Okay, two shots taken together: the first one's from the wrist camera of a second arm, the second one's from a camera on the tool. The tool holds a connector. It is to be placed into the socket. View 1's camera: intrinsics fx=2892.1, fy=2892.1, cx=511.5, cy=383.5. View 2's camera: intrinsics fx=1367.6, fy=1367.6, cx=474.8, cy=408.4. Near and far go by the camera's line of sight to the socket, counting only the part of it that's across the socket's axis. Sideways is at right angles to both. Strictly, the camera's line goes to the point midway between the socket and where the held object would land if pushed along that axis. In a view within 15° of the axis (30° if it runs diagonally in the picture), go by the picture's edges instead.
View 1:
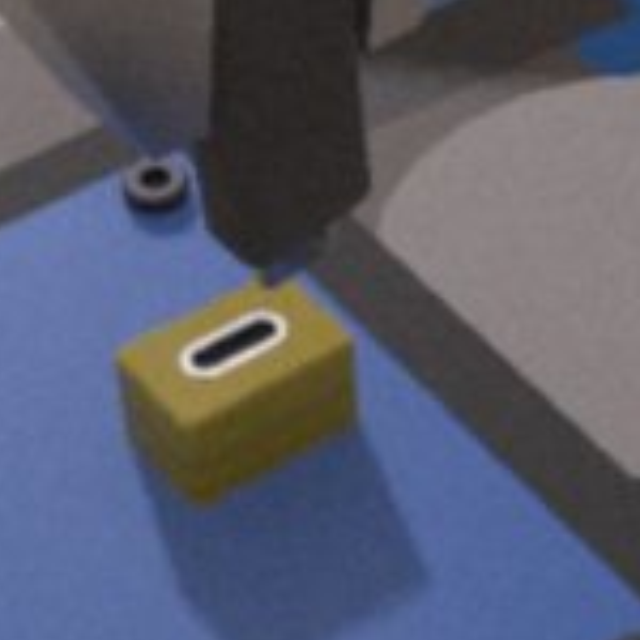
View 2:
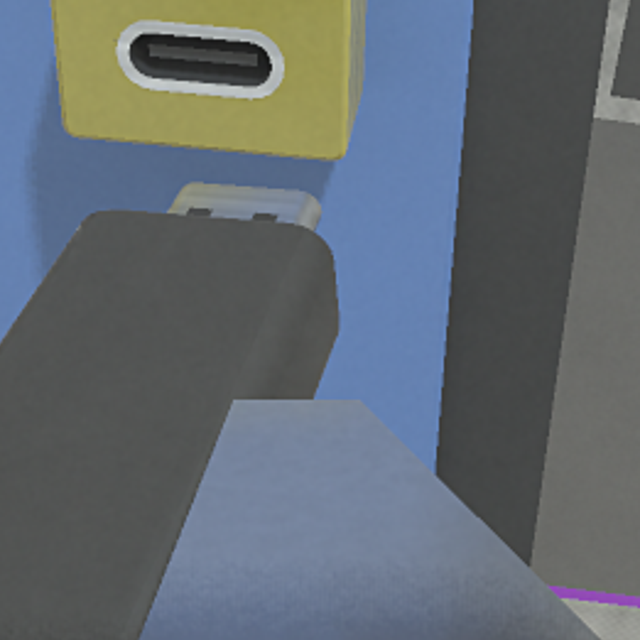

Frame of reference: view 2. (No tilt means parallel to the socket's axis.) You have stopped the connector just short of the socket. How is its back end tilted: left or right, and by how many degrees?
Left, 3°

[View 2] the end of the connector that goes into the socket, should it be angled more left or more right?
left

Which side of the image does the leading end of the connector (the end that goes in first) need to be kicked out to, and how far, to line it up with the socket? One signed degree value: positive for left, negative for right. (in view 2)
3°

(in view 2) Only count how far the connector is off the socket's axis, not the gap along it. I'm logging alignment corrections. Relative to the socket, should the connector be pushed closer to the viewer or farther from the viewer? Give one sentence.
It should be pushed closer to the viewer.

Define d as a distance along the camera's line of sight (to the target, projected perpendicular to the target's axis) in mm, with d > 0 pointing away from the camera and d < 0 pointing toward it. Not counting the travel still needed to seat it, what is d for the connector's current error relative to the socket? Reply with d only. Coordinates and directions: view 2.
1.8

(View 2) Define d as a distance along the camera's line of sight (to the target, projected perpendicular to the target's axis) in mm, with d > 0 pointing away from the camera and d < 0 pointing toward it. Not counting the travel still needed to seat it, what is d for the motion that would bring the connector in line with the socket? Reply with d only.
-1.8

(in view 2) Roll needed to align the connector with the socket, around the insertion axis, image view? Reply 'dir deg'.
cw 5

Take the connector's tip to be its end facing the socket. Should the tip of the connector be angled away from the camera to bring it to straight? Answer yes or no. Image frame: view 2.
yes

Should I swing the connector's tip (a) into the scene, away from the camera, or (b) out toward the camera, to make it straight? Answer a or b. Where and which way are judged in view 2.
a

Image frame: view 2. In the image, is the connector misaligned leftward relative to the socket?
No

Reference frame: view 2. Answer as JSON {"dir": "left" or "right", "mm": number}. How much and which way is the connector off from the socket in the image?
{"dir": "right", "mm": 6.0}

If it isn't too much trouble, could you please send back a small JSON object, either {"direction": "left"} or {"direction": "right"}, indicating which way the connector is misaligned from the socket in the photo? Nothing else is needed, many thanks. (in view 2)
{"direction": "right"}
